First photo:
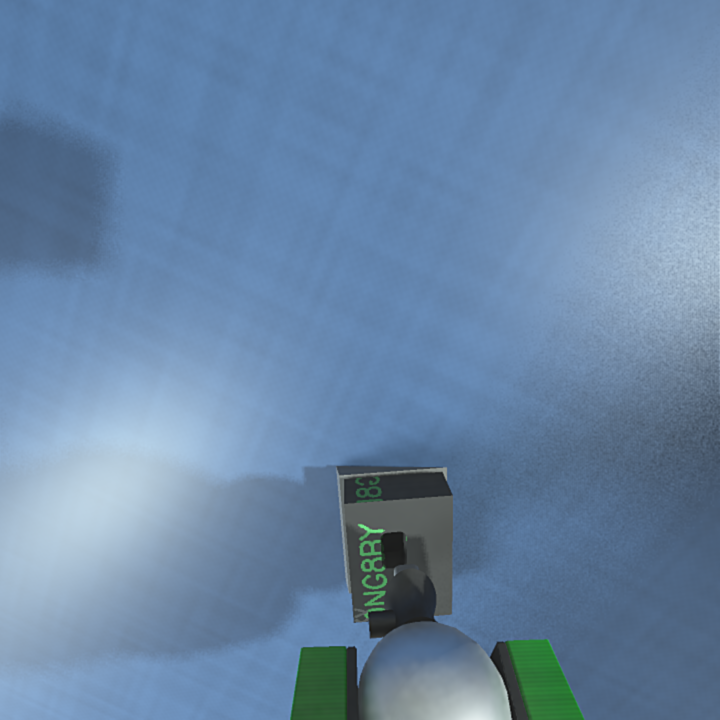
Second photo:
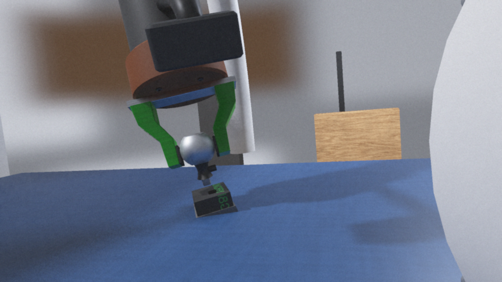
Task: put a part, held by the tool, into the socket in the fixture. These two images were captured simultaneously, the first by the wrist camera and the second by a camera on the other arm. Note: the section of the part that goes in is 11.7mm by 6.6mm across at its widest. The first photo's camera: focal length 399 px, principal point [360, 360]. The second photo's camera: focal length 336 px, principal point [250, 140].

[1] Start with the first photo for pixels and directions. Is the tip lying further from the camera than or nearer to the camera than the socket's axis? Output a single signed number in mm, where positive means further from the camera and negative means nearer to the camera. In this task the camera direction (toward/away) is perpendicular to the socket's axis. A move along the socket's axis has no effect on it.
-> +5
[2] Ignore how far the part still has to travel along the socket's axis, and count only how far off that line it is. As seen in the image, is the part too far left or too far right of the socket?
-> Too far right
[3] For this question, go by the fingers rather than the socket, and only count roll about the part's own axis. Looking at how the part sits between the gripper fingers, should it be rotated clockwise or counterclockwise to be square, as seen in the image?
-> Clockwise
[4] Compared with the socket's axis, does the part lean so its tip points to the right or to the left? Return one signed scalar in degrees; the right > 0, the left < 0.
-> -0.1
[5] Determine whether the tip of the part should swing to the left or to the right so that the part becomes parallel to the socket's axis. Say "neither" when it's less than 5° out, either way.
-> neither
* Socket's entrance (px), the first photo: [393, 550]
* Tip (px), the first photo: [406, 581]
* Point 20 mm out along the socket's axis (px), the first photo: [404, 614]
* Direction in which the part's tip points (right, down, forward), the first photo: [-0.04, -0.28, 0.96]
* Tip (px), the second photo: [207, 184]
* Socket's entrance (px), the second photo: [212, 191]
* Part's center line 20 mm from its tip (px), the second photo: [200, 161]
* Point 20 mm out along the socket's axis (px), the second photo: [206, 168]
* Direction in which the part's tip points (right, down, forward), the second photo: [0.24, 0.96, 0.13]
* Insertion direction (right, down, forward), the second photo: [0.24, 0.96, 0.13]
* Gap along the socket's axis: 7 mm
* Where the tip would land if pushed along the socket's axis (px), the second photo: [209, 191]
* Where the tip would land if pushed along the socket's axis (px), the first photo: [402, 562]
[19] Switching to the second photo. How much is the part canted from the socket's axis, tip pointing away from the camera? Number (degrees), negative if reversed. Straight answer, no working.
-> 0.0
